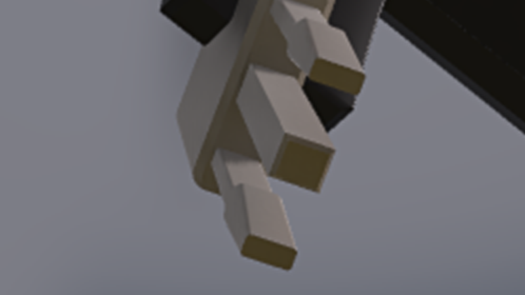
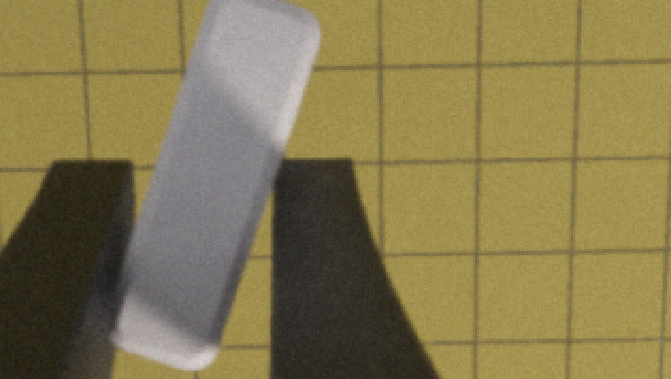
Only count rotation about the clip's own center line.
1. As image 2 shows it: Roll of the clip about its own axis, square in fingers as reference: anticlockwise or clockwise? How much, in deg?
clockwise, 18.7°
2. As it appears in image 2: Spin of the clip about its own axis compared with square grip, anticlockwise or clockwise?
clockwise
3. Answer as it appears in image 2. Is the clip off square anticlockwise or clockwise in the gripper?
clockwise
